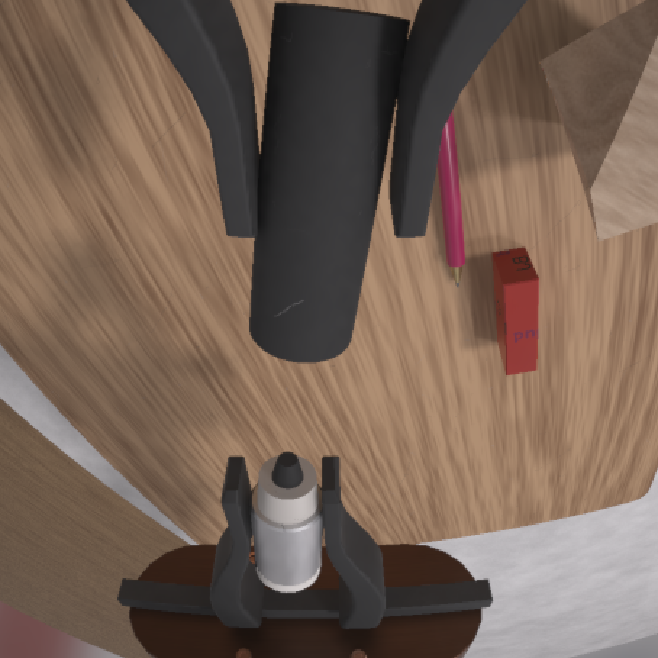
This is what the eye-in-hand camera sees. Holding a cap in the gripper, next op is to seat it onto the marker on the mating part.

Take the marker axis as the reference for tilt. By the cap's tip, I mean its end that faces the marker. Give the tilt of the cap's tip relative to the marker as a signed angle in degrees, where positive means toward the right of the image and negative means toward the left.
-4°
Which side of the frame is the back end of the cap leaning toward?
Right
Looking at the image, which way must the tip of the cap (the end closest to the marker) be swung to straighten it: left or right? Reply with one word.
right
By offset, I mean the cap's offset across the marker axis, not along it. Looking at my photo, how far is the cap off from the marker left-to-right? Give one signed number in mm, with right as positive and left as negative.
+1.9 mm
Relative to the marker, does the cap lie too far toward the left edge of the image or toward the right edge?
It lies too far toward the right edge.
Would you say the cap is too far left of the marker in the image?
No
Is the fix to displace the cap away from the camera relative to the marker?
No
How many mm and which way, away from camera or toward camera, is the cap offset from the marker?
2.4 mm away from the camera.
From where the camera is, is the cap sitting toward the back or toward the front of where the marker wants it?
back
